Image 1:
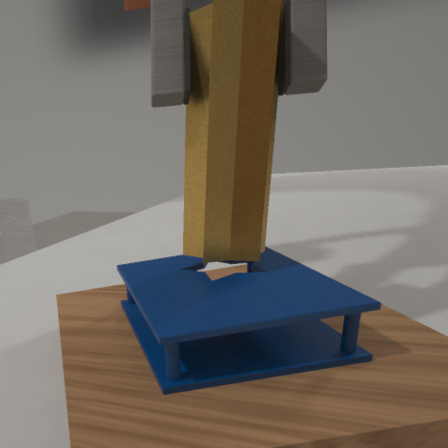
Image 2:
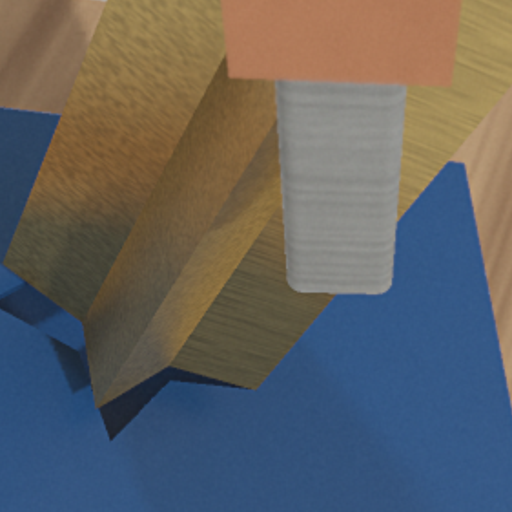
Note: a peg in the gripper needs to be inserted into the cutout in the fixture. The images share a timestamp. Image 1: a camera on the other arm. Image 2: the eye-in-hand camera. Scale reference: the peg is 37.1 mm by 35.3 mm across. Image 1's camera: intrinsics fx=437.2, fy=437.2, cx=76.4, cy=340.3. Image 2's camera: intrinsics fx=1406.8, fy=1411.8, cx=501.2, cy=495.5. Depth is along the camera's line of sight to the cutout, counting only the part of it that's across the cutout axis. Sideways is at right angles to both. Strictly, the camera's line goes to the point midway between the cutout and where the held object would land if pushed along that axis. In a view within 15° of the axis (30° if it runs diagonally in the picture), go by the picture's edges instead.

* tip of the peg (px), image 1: [225, 255]
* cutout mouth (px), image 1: [225, 266]
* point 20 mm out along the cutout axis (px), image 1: [225, 222]
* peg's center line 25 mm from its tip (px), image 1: [228, 198]
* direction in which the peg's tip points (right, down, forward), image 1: [0.07, 0.93, 0.36]
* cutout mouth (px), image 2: [136, 307]
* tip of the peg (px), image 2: [148, 294]
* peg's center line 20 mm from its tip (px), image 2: [191, 223]
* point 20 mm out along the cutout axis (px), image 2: [190, 250]
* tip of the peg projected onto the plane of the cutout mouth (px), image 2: [136, 308]
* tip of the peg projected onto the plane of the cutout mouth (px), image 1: [225, 266]

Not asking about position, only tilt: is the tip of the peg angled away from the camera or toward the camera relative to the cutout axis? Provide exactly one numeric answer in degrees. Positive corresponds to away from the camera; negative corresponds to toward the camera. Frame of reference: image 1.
-6

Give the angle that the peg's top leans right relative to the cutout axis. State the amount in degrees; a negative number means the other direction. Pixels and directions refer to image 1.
+3

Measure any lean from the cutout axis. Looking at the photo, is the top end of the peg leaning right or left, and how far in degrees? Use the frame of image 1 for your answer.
Right, 3°

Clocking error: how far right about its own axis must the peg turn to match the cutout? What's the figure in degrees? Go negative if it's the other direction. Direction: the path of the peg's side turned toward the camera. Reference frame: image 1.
+13

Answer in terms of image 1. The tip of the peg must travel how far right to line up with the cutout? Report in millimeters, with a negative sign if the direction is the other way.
0.0

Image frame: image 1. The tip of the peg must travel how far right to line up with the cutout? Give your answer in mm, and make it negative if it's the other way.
0.0

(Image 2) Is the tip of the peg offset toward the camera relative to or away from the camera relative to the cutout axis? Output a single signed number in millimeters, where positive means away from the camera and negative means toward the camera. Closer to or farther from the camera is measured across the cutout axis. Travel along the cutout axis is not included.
0.0

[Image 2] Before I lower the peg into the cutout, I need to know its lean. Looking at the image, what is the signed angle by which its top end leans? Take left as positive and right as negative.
6°
